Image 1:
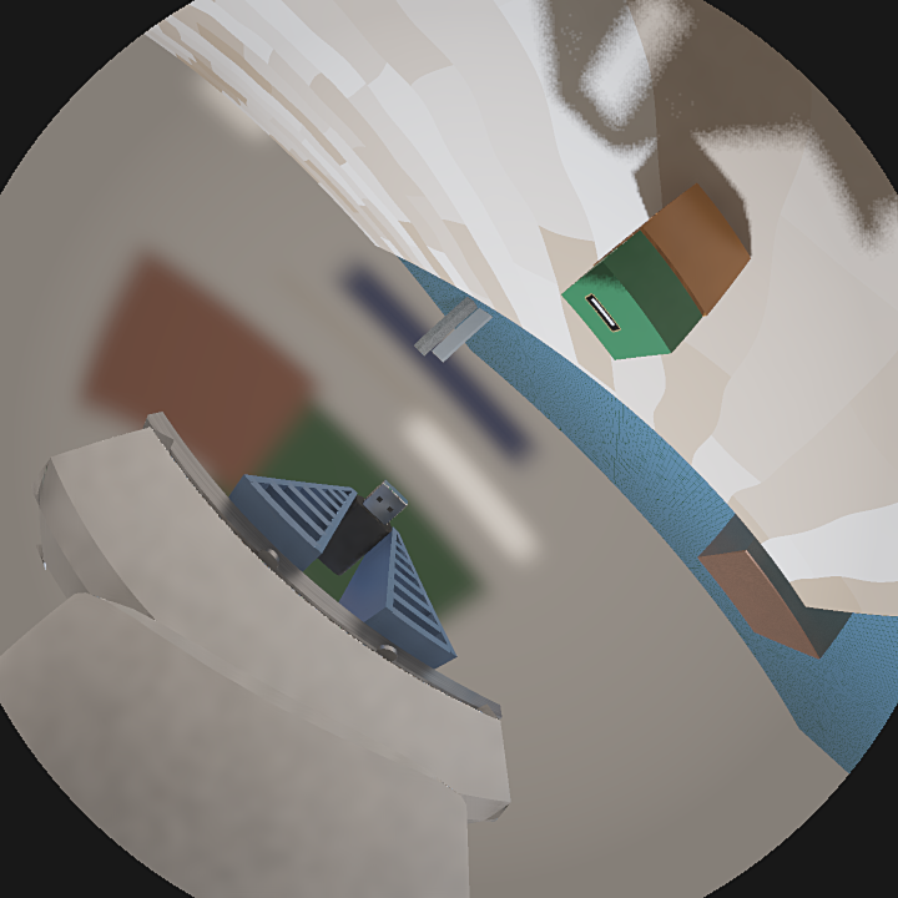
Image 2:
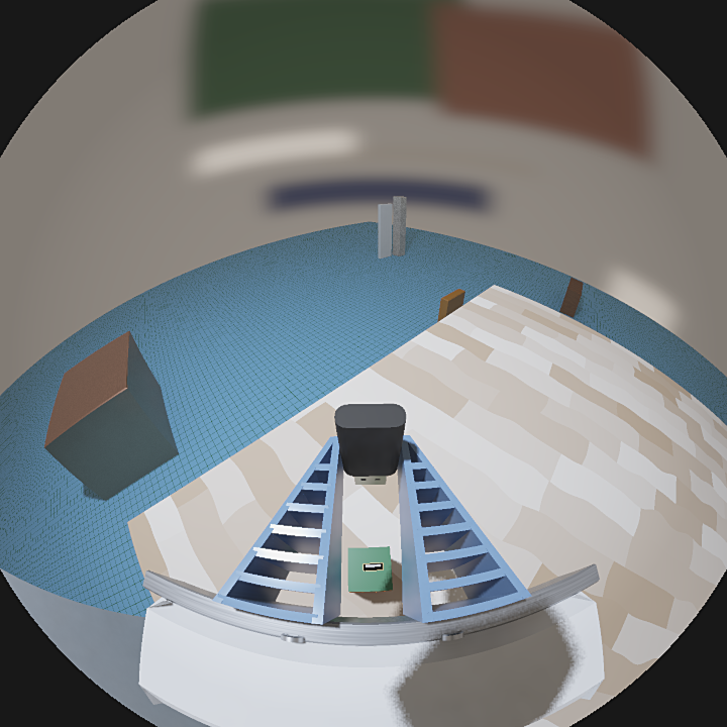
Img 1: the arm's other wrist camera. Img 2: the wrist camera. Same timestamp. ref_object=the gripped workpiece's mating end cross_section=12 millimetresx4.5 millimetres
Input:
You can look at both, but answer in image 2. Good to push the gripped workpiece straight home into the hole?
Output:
No. Shift the gripped workpiece 1.6 mm right and 26.3 mm down in the image. Then slide it straight in.
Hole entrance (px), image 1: (602, 313)
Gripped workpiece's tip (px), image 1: (396, 492)
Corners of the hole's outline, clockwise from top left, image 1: (585, 298), (592, 293), (620, 329), (612, 331)
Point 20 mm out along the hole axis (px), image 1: (555, 357)
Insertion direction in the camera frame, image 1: [0.73, -0.67, -0.14]
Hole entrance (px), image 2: (373, 566)
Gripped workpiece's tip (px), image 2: (370, 479)
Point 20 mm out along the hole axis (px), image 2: (373, 563)
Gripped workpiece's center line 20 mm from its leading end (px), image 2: (370, 456)
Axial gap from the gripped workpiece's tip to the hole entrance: 86.3 mm
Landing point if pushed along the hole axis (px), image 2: (370, 530)
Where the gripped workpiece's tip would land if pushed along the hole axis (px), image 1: (572, 329)
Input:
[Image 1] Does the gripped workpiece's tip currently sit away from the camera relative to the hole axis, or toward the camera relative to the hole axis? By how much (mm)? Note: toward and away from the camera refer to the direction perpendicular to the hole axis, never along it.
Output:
26.2 mm away
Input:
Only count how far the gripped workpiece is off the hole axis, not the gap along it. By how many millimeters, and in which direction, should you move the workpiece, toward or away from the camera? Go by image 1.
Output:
26.2 mm toward the camera
